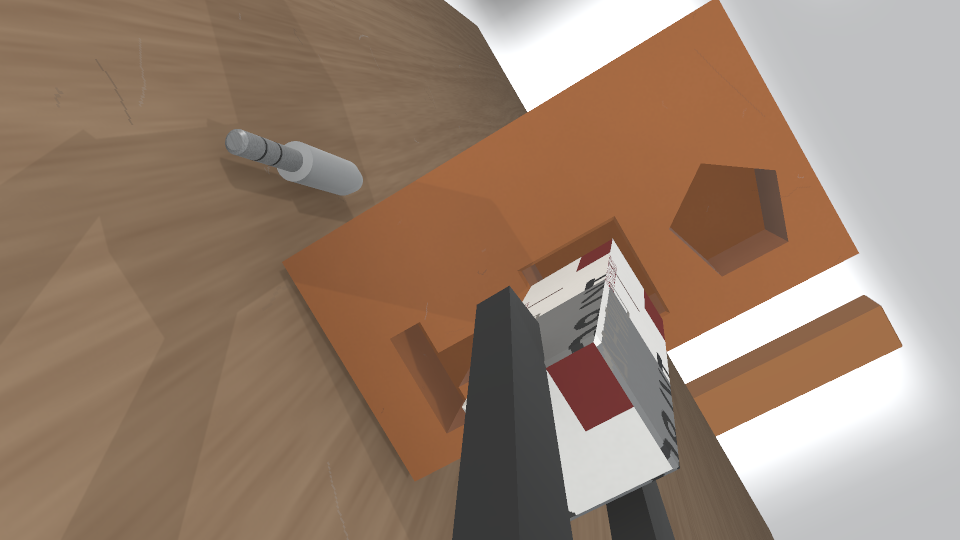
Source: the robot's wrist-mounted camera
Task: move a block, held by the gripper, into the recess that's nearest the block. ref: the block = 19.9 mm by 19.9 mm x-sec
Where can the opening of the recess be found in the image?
[592, 291]
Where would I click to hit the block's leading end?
[596, 301]
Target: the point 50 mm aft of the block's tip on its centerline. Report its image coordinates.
[579, 382]
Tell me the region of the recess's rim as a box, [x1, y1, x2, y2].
[521, 220, 665, 360]
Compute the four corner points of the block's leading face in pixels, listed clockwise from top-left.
[536, 286], [611, 242], [658, 317], [581, 359]
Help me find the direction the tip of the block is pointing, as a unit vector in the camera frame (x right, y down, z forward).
[0.20, -0.20, 0.96]
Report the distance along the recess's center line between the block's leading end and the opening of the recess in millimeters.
Hard to tell from nearly end-on: roughly 0 to 17 mm. A look from the side would settle it.
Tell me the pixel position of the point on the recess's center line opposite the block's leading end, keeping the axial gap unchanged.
[592, 302]
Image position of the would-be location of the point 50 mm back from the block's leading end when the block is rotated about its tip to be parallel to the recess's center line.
[595, 369]
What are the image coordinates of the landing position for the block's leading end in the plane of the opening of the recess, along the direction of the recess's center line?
[596, 291]
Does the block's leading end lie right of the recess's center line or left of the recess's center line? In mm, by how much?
right, 0.8 mm
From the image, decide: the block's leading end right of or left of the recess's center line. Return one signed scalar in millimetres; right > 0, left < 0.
0.8
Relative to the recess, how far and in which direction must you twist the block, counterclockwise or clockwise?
Twist it 2° clockwise.
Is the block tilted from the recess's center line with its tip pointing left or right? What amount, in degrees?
right, 3 degrees
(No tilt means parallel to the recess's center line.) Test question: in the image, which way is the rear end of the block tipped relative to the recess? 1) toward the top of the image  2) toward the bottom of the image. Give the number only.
2
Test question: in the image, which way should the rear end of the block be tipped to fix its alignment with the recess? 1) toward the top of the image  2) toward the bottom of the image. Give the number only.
1
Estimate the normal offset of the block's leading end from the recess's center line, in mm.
0.8 mm
